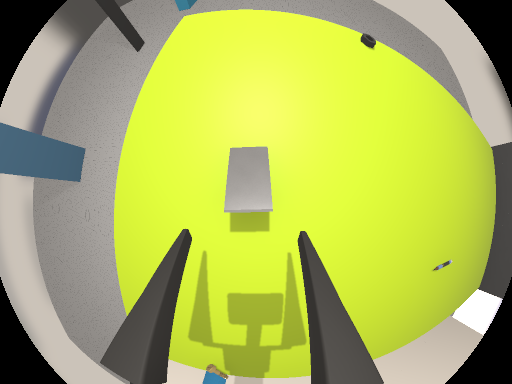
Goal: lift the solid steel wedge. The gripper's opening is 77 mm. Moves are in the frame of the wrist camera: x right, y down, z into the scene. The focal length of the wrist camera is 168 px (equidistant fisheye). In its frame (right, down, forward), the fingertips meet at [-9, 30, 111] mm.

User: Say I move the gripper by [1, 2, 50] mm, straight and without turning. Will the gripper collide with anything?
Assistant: Yes

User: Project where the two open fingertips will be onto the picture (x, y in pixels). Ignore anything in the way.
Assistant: [209, 223] and [286, 224]

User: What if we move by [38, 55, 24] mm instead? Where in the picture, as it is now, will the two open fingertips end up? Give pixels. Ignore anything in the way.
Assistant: [245, 285] and [326, 281]

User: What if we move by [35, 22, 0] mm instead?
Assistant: [239, 264] and [340, 259]

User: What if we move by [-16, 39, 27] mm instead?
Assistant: [188, 264] and [271, 269]

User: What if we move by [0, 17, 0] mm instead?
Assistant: [192, 255] and [297, 258]

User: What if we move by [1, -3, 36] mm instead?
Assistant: [205, 221] and [290, 222]

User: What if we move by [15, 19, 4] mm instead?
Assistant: [213, 257] and [315, 257]
